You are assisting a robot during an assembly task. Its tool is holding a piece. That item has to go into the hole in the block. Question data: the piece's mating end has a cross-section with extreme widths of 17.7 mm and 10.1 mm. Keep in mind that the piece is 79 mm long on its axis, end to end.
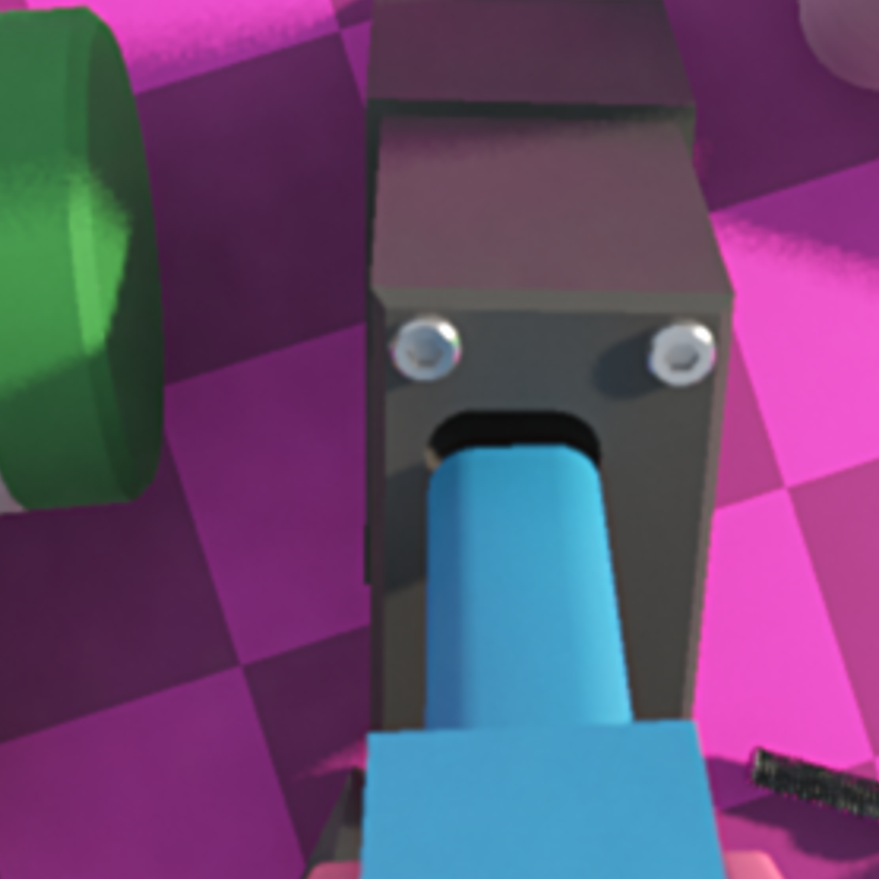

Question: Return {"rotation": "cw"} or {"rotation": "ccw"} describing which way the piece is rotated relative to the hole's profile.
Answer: {"rotation": "ccw"}
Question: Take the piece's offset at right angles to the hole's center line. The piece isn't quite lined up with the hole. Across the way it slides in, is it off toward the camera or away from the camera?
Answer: away
